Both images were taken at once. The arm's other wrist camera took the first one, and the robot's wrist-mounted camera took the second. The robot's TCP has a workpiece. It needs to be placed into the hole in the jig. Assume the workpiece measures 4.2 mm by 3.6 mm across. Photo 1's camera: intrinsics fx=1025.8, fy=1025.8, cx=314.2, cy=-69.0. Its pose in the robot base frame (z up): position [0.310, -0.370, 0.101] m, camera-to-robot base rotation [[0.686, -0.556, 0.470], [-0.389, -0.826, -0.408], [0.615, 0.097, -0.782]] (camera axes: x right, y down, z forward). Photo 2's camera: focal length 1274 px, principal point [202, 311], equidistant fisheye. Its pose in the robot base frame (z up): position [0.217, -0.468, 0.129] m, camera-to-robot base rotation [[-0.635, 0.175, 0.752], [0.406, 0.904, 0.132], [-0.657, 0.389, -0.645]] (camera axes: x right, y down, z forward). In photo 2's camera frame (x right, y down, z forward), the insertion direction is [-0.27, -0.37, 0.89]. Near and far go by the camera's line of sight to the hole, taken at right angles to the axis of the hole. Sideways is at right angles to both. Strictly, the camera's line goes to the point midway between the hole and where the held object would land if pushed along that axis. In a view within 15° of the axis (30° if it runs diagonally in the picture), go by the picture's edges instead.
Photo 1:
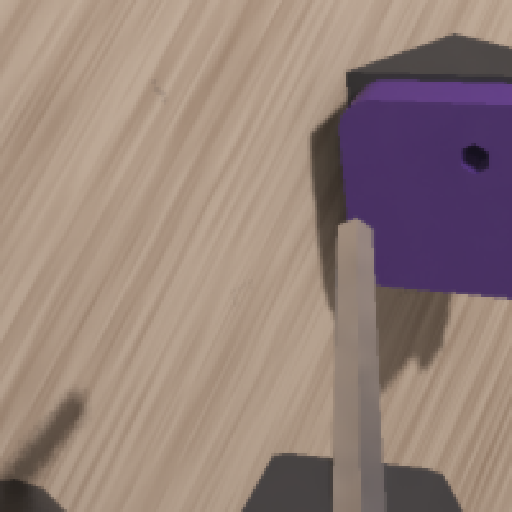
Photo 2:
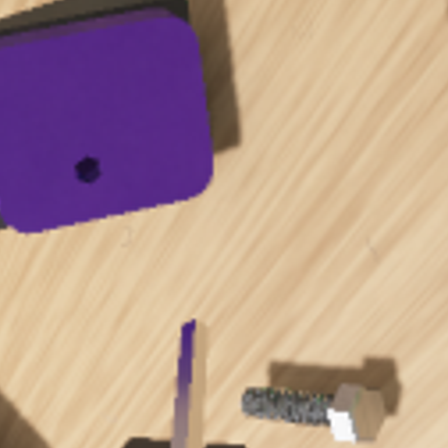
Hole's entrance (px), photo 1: [475, 159]
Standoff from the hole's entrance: 4.48 cm

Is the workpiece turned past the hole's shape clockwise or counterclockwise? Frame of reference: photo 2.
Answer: clockwise

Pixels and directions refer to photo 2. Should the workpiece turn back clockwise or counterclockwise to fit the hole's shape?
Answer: counterclockwise

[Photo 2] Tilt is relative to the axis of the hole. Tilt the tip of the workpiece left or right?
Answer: Left

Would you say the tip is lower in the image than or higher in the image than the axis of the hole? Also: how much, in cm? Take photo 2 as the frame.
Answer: Lower, 1.02 cm

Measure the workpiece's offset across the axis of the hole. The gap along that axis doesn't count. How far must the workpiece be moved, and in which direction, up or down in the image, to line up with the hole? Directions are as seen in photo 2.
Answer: 10.2 mm up
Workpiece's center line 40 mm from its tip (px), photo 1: [357, 507]
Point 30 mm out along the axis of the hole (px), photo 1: [431, 261]
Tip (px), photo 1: [354, 234]
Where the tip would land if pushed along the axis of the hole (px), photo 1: [441, 89]
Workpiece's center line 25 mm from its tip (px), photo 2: [188, 427]
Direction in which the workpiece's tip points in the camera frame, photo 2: [0.02, -0.43, 0.90]
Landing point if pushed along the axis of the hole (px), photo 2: [124, 226]
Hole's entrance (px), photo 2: [88, 170]

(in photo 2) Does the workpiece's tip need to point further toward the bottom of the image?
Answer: Yes

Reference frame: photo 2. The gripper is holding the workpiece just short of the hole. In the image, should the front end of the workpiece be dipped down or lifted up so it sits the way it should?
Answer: down
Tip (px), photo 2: [194, 331]
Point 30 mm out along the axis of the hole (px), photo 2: [127, 228]
